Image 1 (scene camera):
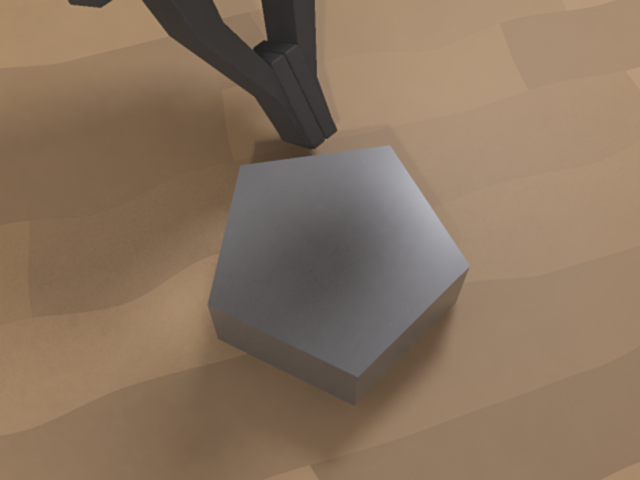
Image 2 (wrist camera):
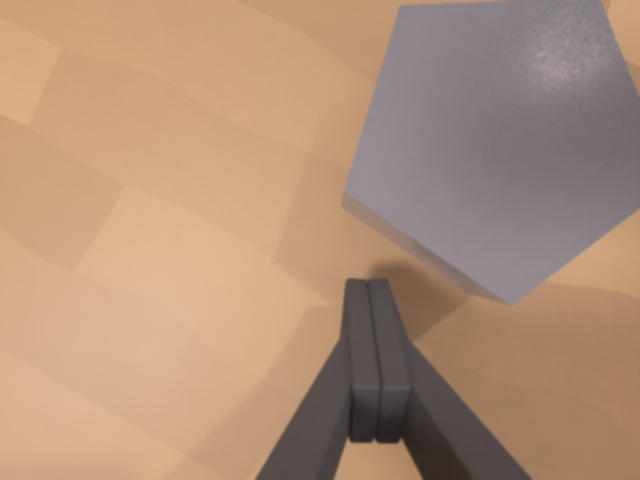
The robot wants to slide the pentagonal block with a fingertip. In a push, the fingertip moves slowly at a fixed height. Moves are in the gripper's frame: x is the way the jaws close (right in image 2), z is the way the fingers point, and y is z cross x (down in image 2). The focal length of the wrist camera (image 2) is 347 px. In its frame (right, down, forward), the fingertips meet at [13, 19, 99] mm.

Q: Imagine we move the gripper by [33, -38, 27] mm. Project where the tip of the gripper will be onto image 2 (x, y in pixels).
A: [480, 142]

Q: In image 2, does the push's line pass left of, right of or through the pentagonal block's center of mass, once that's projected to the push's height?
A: Through it

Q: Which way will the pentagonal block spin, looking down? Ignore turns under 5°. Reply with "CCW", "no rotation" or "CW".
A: no rotation

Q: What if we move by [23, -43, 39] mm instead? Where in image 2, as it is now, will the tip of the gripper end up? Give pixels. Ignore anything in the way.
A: [435, 115]
